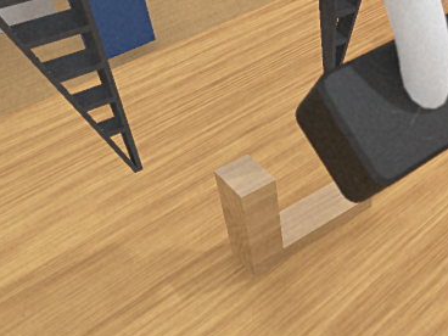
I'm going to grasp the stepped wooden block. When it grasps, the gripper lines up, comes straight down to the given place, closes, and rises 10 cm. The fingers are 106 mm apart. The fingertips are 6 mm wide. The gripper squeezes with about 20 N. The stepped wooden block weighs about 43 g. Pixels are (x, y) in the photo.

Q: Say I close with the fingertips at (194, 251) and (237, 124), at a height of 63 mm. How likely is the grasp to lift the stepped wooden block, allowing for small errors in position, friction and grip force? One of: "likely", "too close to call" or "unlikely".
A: unlikely
